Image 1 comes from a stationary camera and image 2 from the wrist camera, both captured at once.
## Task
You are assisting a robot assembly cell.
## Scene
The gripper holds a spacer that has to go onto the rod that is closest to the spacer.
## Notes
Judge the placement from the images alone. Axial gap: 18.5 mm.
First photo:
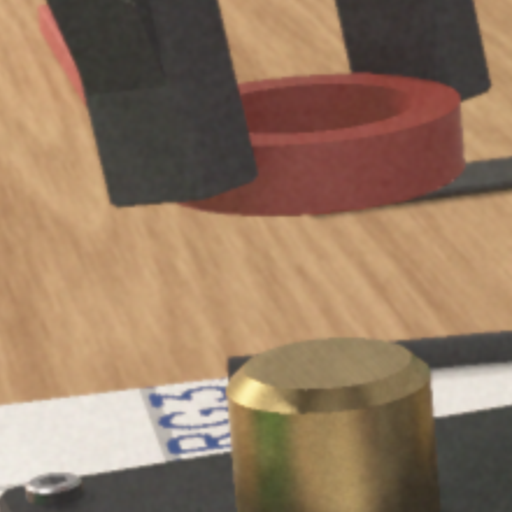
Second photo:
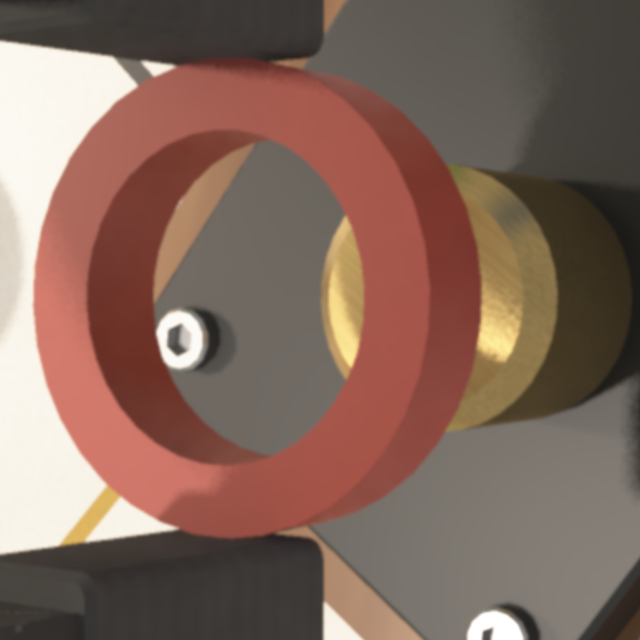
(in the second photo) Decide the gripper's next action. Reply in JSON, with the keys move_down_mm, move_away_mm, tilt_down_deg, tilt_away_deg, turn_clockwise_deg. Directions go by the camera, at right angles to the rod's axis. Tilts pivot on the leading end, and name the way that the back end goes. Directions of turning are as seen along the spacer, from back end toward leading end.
{"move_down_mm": 0.0, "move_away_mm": 0.1, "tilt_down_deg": 0, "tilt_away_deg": 0, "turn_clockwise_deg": 0}
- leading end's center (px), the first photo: (313, 177)
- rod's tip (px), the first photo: (327, 362)
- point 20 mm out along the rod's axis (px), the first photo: (311, 161)
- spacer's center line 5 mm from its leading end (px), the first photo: (308, 125)
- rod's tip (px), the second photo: (423, 298)
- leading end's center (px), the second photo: (282, 297)
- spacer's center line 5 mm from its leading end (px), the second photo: (236, 297)
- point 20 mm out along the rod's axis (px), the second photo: (268, 298)
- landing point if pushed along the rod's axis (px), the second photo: (424, 297)
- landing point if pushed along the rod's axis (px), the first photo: (328, 362)
